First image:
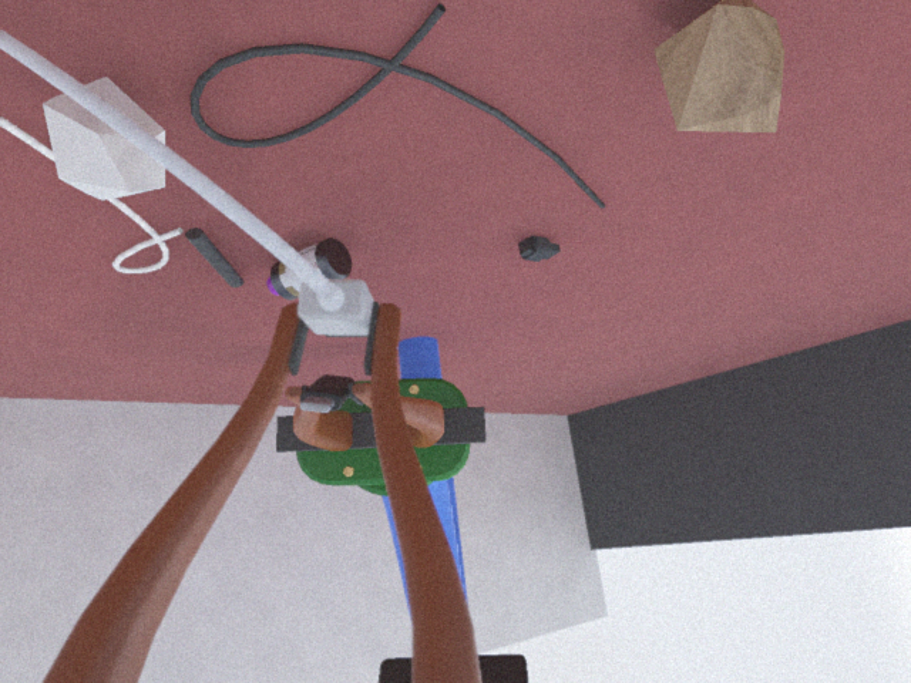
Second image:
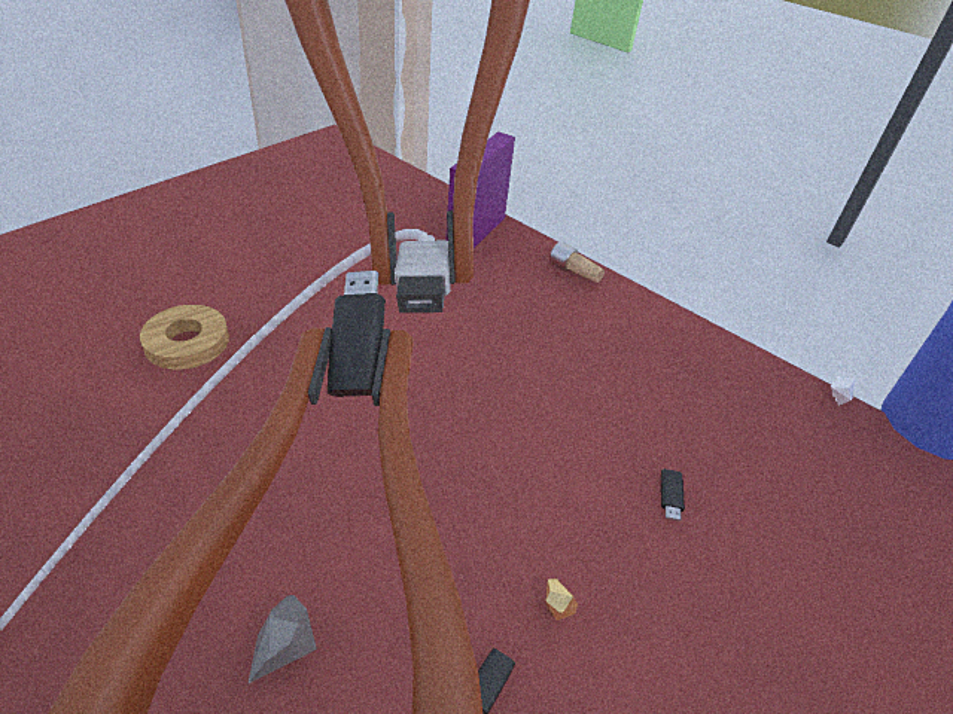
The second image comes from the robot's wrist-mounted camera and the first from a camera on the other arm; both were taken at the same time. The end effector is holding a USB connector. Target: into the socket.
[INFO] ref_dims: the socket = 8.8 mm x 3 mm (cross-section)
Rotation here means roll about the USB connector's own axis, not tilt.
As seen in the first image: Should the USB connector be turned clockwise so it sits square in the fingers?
No
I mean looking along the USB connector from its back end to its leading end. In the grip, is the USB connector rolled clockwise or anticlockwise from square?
Anticlockwise
